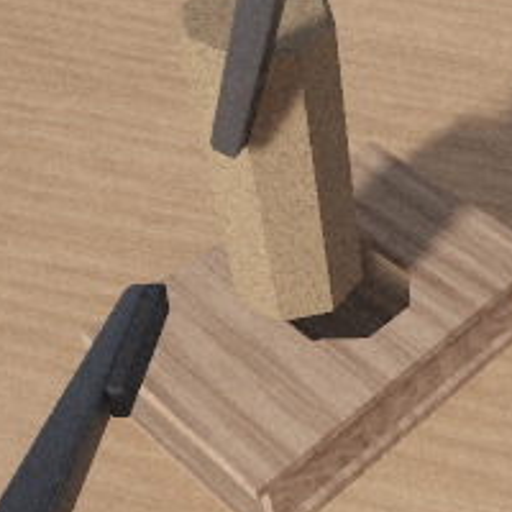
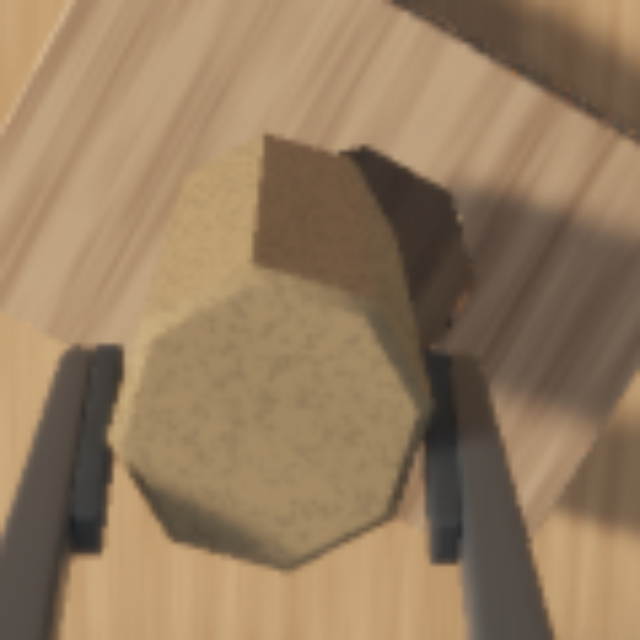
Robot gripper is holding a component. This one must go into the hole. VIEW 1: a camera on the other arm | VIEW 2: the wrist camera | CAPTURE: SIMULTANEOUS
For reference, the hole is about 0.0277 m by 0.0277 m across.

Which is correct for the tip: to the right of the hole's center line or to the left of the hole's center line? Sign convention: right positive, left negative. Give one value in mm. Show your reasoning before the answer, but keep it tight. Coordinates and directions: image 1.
Tip at (297, 275), hole at (342, 287)
Gap along the axis ≈ 11.2 mm
Pushed straight in, it lands at (303, 312)
Its miss has a component of 41.8 px left
Scale that way ≈ 4.92 px/mm
Offset = 41.8 / 4.92 = 8.5 mm
Final answer: -8.5

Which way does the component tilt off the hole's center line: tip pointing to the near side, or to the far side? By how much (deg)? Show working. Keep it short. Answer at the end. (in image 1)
If it were straight, the component would be seen about 43° from end-on
It's seen about 43° from end-on
Its back end leans 43 - 43 = 0°
Final answer: 0°

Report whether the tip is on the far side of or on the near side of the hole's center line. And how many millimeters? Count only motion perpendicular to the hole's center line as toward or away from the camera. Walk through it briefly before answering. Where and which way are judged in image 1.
Image 1: tip at (297, 275), hole at (342, 287)
Image 2: tip at (277, 246), hole at (350, 269)
Let g be the gap along the axis, d the offset away from image 1's camera, and s the offset to the right in image 1
s ≈ -8.5 mm
In image 1 it looks 3.5 mm out along the axis: 0.67 g + 0.74 d + 0.02 s = 3.5
In image 2 it looks -7.7 mm across the axis (right is positive): 0.95 d + 0.31 s = -7.7
Solving: g = 11.4 mm, d = -5.3 mm
Final answer: near side, 5.3 mm
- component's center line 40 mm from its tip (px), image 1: (271, 117)
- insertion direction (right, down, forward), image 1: [-0.01, 0.69, 0.72]
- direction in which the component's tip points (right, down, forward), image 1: [-0.01, 0.69, 0.72]
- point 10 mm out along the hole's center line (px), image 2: (352, 291)
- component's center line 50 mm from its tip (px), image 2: (271, 382)
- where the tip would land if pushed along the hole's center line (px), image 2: (278, 224)
